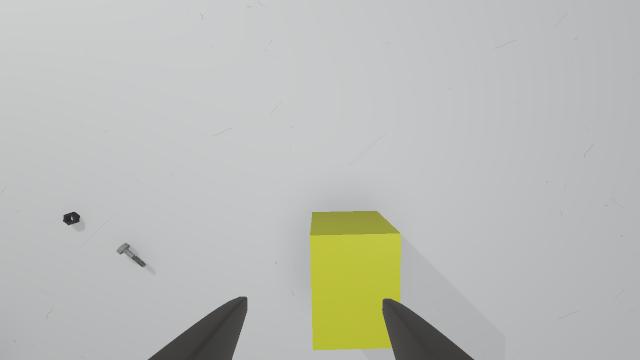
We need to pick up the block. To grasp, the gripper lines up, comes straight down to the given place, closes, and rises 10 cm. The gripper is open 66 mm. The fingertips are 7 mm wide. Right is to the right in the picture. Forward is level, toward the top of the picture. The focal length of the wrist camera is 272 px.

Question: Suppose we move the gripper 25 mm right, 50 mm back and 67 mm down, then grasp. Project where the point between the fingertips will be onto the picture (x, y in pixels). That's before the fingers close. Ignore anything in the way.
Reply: [349, 319]

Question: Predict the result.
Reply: It's held firmly, and lifts cleanly.

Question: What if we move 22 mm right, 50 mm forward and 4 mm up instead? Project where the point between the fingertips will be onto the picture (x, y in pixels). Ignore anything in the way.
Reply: [363, 205]

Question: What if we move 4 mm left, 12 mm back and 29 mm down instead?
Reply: [309, 296]

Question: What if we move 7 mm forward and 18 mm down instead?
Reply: [315, 275]

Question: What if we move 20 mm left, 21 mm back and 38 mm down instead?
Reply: [284, 303]
